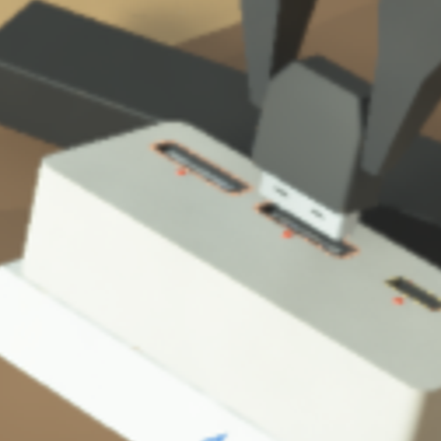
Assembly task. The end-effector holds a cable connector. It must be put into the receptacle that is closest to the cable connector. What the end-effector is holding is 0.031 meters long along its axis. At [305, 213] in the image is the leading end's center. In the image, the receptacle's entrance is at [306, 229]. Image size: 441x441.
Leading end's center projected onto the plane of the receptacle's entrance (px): [302, 225]

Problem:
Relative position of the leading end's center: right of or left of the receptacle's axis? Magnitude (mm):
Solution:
Left, 0.9 mm
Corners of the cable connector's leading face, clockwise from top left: [256, 192], [275, 186], [356, 235], [337, 241]
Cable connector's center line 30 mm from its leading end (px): [338, 78]
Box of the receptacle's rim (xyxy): [257, 202, 356, 256]
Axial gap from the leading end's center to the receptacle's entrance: 2.8 mm

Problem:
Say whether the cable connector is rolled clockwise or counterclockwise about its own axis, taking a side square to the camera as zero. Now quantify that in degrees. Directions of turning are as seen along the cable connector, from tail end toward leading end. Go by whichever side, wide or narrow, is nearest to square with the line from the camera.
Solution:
Clockwise, 36.0°

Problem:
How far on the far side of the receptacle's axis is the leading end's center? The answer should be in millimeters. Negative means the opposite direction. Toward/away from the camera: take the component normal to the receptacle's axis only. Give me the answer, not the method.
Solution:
1.1

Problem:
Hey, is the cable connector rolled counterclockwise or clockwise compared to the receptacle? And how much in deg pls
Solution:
Clockwise, 1.7°
